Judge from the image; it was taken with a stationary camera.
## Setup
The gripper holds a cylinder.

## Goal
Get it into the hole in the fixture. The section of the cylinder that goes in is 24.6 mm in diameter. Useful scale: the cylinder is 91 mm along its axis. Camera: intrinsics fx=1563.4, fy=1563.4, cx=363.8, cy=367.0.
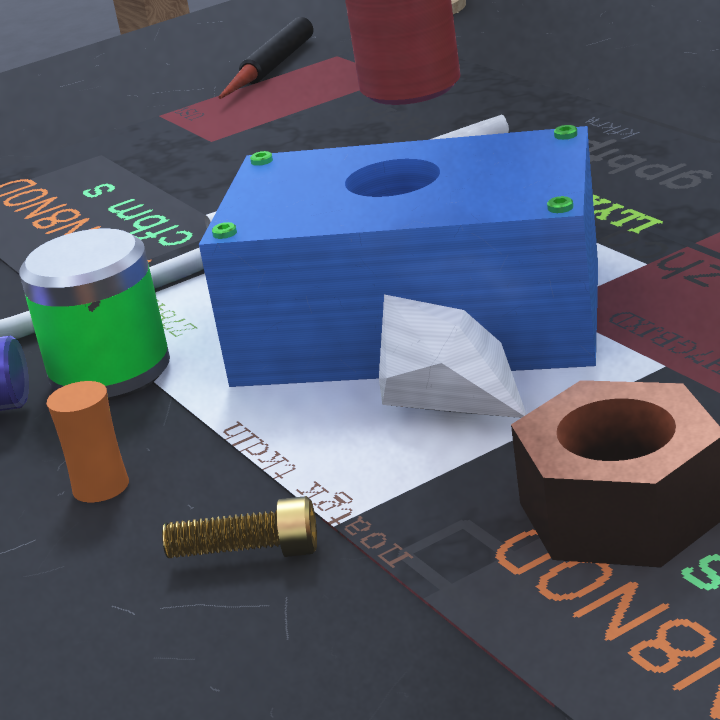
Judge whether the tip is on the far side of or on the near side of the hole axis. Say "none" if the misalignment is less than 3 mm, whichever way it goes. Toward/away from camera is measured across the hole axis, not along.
near side

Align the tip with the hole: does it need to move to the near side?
no

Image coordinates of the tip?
(410, 89)

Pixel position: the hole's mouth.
(392, 177)

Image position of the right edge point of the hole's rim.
(439, 170)

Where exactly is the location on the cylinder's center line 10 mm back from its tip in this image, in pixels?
(405, 49)

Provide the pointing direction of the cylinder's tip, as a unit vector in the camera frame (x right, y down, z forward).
[0.15, 0.86, 0.48]

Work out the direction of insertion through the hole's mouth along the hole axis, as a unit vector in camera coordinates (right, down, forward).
[0.14, 0.87, 0.48]

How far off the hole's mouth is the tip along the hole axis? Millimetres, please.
28.6 mm

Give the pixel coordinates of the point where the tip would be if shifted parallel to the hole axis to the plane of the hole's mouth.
(425, 198)
